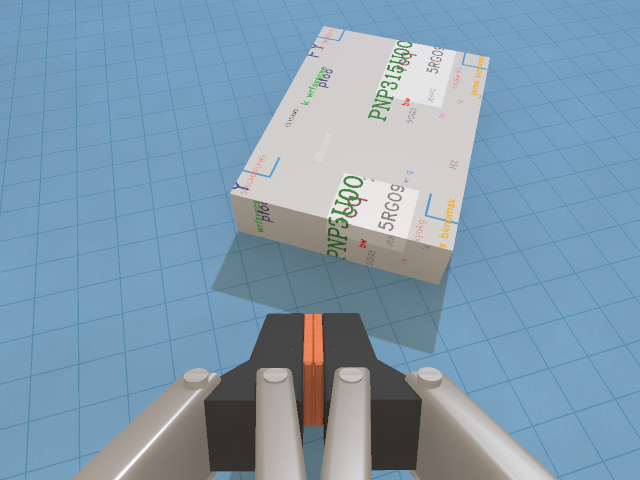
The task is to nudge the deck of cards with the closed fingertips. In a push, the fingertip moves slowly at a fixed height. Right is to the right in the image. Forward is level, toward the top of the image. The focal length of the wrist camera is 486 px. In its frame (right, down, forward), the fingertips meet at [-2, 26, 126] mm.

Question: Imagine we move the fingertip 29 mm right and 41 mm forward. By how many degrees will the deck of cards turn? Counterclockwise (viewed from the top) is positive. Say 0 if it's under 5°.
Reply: 18

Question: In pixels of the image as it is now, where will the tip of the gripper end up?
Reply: [409, 216]

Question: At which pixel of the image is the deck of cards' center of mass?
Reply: [373, 137]

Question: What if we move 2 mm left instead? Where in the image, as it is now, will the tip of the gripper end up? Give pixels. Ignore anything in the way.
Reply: [304, 342]

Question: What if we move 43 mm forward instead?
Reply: [314, 211]

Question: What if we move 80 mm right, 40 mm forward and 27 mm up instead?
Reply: [619, 159]

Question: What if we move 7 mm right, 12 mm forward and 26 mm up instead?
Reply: [343, 246]
